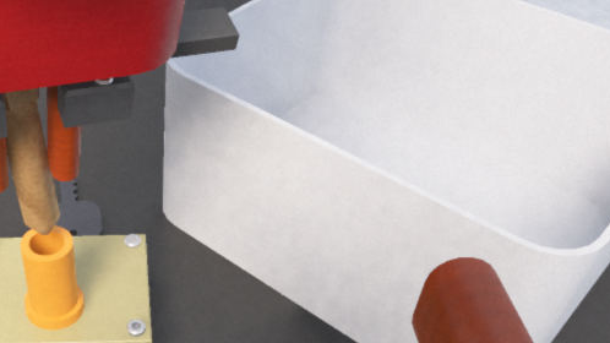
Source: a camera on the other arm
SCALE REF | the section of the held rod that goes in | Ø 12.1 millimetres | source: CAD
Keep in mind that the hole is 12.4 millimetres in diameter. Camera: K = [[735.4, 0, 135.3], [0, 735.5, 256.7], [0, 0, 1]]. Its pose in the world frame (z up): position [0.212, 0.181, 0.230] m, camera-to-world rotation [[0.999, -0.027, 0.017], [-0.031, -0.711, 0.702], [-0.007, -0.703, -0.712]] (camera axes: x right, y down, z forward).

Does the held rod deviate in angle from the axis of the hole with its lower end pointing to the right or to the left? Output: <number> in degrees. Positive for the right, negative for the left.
4

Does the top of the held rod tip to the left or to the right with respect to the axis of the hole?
Left

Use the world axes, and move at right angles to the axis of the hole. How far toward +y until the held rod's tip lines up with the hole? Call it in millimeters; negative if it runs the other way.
0

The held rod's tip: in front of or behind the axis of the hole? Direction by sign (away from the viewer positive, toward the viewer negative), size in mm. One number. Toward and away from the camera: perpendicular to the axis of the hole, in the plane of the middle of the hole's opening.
0

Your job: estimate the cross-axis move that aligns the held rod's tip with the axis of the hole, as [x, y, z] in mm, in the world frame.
[0.0, -0.1, 0.0]

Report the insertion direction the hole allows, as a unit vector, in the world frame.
[0.00, 0.00, -1.00]

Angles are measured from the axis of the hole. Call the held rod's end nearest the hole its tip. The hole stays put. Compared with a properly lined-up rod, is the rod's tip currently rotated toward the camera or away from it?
The tip is rotated 3° away from the camera.

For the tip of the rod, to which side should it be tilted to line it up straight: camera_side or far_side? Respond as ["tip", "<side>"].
["tip", "camera_side"]

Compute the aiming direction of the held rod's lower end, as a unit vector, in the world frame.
[0.06, 0.07, -1.00]
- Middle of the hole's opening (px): [46, 242]
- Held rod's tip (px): [45, 231]
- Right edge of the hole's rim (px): [64, 240]
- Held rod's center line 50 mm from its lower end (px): [17, 113]
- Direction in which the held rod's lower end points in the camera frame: [0.07, 0.65, 0.76]
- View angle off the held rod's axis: 44 degrees
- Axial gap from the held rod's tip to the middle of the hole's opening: 6 mm
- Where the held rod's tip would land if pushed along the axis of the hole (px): [46, 242]
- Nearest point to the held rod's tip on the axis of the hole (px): [45, 231]
